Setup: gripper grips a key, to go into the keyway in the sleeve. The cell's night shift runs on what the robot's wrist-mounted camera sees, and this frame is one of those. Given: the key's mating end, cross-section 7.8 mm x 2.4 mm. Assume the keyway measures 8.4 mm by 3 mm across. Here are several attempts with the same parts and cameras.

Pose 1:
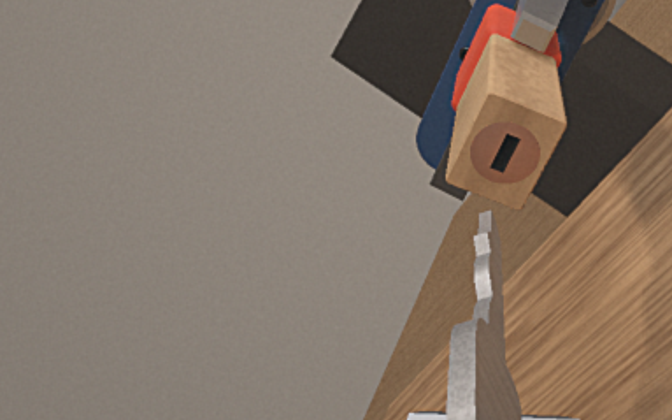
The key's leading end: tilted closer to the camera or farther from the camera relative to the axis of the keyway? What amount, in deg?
closer, 1°

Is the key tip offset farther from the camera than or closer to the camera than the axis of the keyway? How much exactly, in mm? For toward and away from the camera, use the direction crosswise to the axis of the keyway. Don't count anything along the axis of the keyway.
farther, 7.4 mm

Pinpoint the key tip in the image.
(487,216)

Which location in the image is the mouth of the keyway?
(505,153)

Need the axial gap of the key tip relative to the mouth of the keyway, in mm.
9.6 mm

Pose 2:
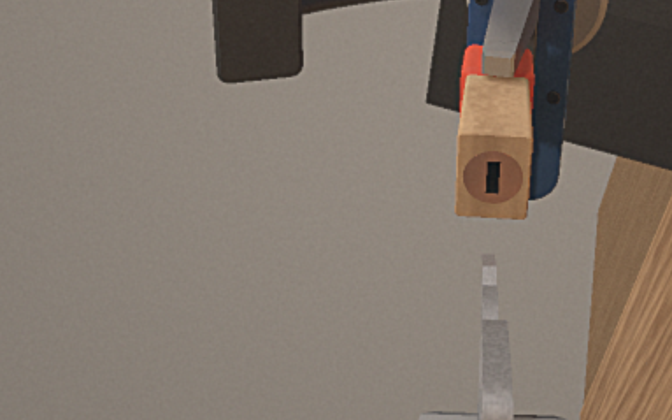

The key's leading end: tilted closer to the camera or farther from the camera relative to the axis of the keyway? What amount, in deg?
farther, 12°

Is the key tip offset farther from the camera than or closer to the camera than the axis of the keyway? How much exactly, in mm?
closer, 0.1 mm

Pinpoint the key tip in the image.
(488,260)

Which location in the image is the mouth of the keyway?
(492,177)

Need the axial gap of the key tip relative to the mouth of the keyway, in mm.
26.4 mm

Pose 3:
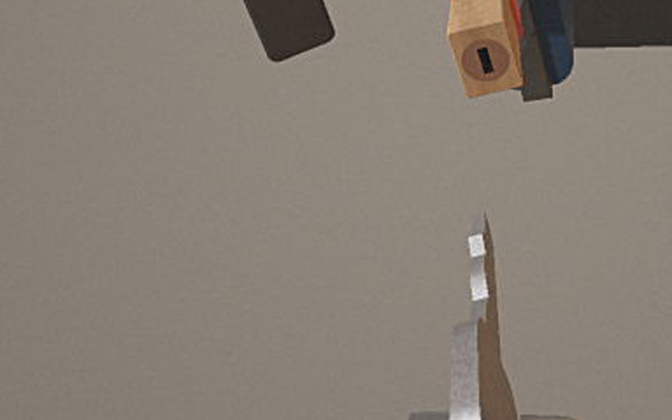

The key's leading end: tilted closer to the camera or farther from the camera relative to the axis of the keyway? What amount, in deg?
farther, 5°

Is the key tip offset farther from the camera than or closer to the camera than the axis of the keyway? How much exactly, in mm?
closer, 3.3 mm

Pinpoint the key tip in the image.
(480,218)

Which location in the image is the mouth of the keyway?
(485,60)

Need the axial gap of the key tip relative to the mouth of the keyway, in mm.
65.1 mm

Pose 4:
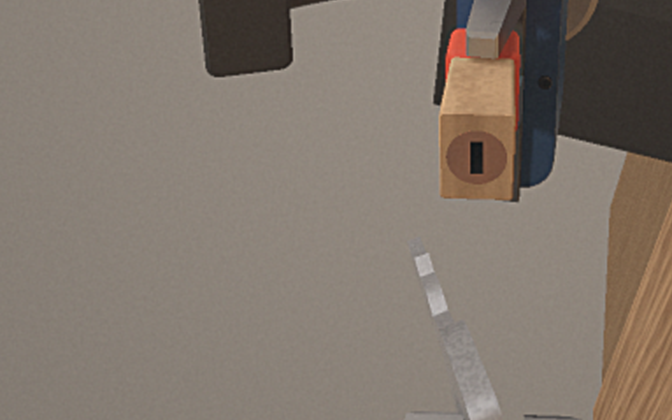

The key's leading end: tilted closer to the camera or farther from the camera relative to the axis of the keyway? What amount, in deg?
farther, 8°

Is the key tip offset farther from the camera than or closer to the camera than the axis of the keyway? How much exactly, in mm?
farther, 2.1 mm

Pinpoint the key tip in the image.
(414,244)

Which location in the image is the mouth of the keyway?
(476,157)

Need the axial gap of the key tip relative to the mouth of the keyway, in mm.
27.6 mm

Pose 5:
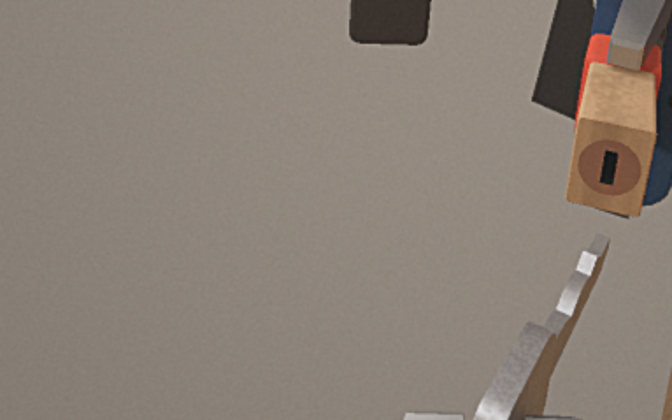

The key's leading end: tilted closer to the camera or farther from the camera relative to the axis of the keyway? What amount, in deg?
0°

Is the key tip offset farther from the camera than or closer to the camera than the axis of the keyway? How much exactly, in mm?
closer, 2.1 mm

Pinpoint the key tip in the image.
(602,240)

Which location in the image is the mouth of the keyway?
(609,167)

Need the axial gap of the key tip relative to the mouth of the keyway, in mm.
26.7 mm

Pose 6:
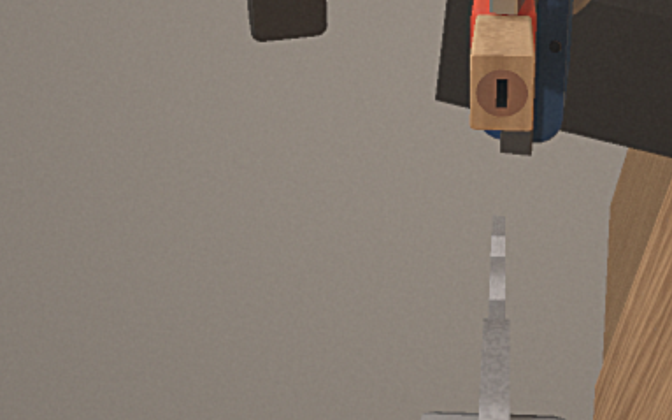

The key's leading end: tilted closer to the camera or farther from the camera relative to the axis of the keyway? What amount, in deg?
0°

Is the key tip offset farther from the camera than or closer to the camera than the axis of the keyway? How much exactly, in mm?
0.0 mm

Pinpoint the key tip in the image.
(498,221)

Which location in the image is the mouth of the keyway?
(501,93)

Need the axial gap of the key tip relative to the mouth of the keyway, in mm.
51.5 mm

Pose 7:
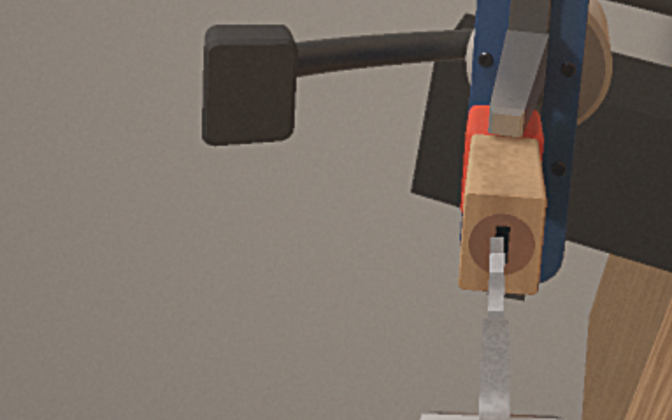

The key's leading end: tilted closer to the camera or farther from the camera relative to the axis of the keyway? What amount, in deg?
closer, 1°

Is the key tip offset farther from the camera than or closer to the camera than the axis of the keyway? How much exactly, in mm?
closer, 7.7 mm

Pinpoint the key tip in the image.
(497,243)

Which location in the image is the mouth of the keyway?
(501,244)

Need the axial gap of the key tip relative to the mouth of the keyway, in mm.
11.9 mm

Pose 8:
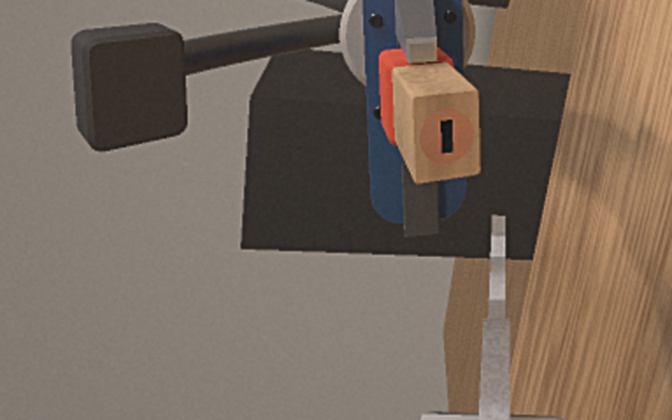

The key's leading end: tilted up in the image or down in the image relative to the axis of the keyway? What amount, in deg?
up, 11°

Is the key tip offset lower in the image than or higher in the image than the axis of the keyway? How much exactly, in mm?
lower, 2.3 mm

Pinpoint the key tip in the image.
(498,221)

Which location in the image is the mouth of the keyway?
(446,136)

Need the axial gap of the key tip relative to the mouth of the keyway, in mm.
40.4 mm
